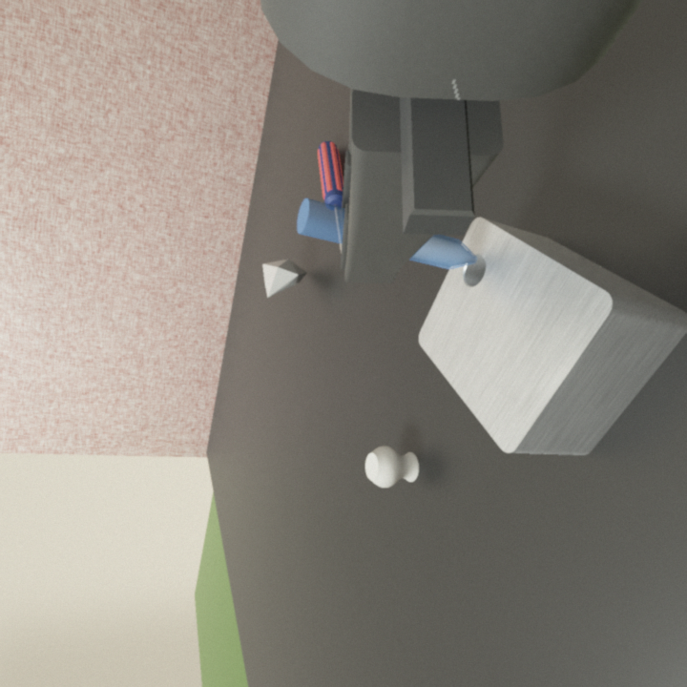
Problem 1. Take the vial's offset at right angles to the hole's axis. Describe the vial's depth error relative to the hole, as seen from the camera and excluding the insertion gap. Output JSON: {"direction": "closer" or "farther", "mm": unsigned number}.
{"direction": "farther", "mm": 1.4}
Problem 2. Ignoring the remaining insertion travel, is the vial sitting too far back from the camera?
Yes.
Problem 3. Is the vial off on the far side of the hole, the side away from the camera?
Yes
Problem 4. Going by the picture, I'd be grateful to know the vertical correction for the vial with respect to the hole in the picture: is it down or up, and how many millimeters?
Down, 4.0 mm
